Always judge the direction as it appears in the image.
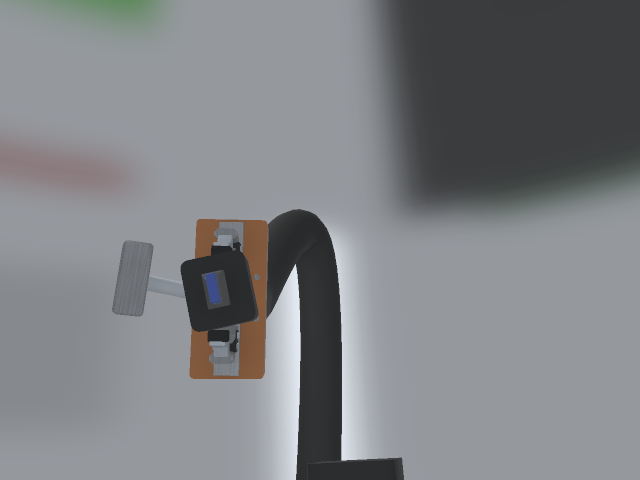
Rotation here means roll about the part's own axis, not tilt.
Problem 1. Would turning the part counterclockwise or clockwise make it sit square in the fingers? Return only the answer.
clockwise
